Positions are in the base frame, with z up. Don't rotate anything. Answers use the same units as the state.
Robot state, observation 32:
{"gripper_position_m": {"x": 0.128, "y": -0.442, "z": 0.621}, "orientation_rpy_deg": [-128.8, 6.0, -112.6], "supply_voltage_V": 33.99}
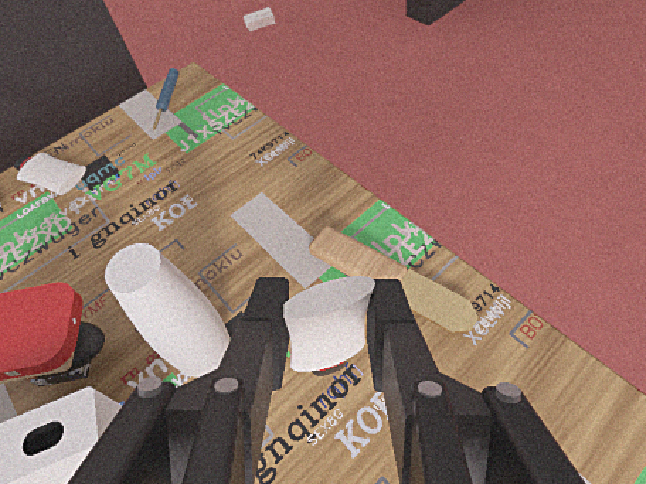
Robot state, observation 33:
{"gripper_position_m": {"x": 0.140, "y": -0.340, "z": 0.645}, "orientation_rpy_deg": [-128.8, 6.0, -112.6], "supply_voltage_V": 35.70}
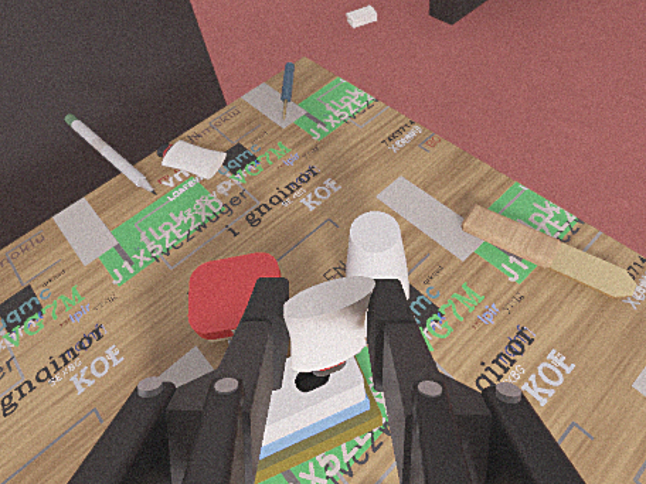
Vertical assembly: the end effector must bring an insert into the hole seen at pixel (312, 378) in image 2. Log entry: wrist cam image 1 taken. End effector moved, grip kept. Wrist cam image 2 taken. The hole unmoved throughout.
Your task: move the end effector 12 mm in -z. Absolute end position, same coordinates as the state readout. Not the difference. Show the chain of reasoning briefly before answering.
Now at {"x": 0.140, "y": -0.340, "z": 0.645}
Move by {"x": 0.000, "y": 0.000, "z": -0.012}
x: 0.140 + 0.000 = 0.140
y: -0.340 + 0.000 = -0.340
z: 0.645 - 0.012 = 0.633
Final answer: {"x": 0.140, "y": -0.340, "z": 0.633}
